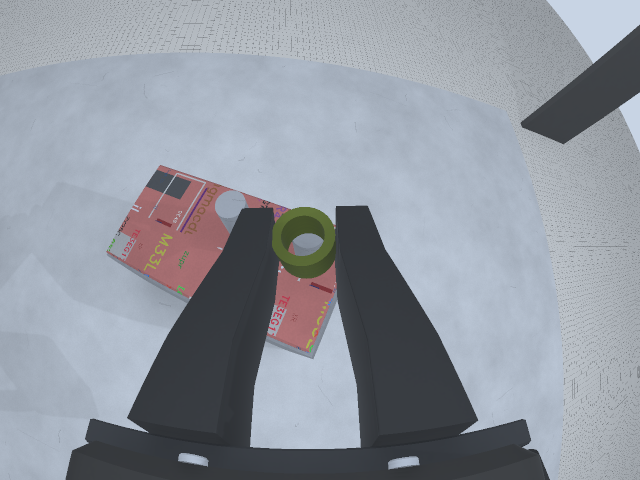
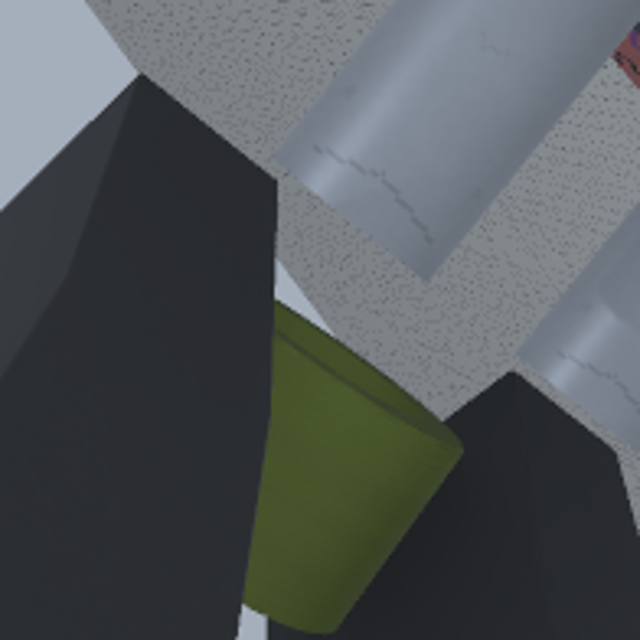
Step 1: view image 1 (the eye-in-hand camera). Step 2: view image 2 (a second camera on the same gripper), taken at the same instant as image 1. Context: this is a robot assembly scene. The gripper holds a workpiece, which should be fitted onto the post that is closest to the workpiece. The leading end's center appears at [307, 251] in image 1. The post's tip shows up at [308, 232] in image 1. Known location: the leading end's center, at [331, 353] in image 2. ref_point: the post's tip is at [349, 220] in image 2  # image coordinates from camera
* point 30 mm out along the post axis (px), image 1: [304, 187]
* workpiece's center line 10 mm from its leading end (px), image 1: [303, 239]
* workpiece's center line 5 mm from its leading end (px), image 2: [282, 423]
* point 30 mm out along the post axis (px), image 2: [58, 585]
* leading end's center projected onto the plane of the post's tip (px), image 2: [403, 264]
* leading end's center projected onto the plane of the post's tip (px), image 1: [308, 258]

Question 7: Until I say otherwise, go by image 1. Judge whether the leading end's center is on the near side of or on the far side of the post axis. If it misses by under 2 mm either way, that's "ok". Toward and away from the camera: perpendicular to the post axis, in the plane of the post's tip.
near side

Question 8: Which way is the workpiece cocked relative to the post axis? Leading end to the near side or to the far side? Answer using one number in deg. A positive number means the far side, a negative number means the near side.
0

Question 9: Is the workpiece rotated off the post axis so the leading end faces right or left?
right

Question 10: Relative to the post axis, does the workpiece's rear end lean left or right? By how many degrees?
left, 4°

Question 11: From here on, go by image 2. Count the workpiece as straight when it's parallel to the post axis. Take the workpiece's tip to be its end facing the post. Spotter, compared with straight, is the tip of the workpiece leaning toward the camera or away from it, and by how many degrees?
Toward the camera, 2°

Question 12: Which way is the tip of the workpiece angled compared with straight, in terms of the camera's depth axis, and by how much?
Toward the camera, 2°
